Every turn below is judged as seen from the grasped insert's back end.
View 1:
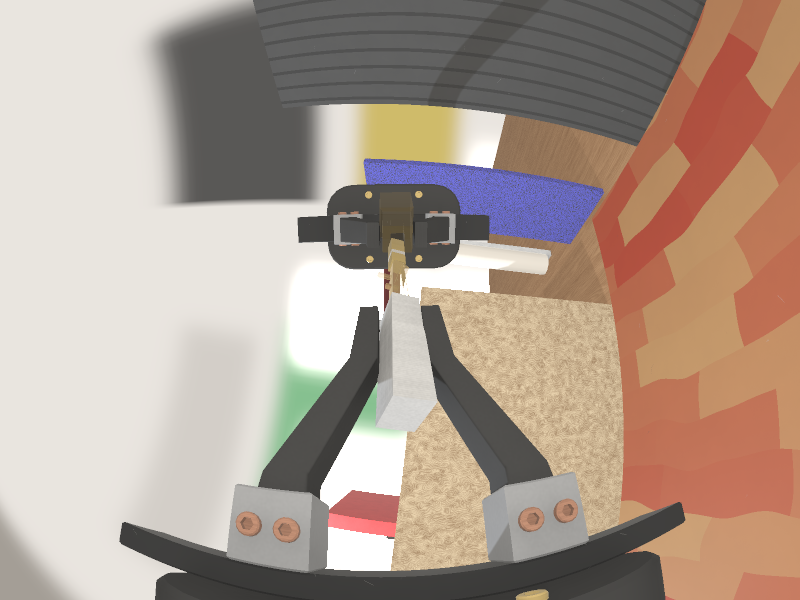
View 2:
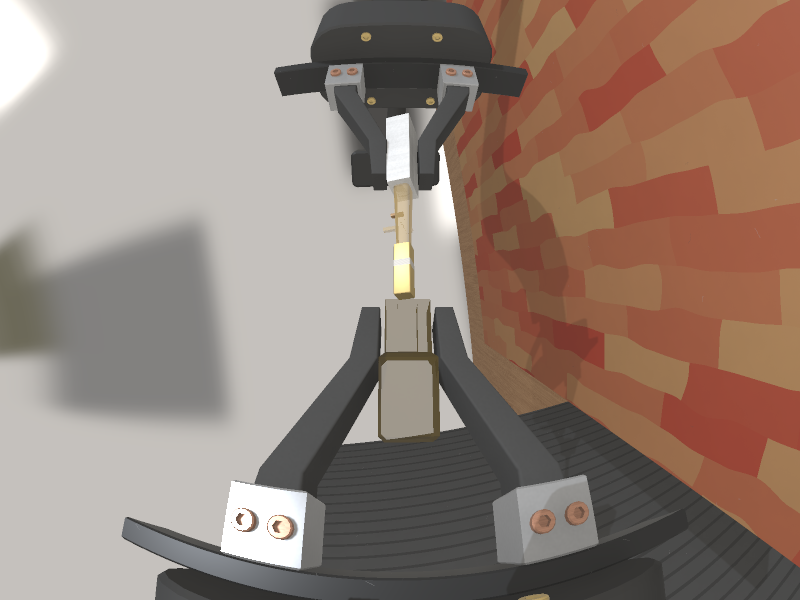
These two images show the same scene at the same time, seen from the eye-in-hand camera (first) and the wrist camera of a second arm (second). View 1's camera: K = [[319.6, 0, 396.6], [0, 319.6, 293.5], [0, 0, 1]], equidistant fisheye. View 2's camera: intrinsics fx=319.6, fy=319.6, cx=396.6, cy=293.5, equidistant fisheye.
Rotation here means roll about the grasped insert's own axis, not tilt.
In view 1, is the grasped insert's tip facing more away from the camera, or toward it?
Away
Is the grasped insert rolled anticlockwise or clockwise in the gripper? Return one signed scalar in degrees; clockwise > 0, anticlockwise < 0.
17
